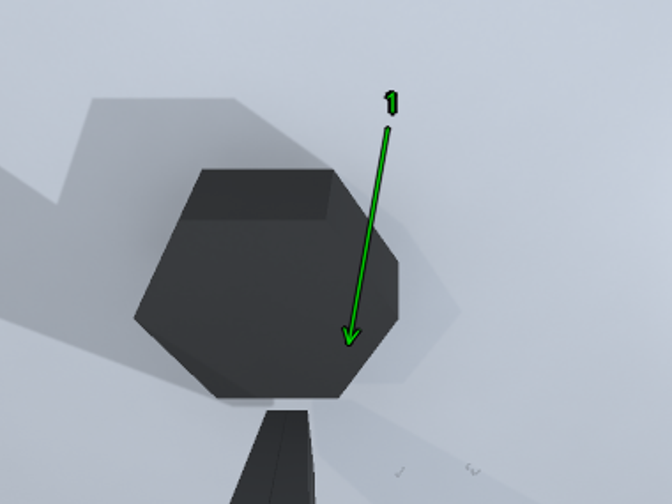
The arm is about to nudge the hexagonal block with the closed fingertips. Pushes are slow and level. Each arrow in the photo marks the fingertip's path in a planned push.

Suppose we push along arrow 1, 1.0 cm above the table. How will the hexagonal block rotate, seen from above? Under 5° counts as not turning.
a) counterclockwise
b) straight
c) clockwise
c
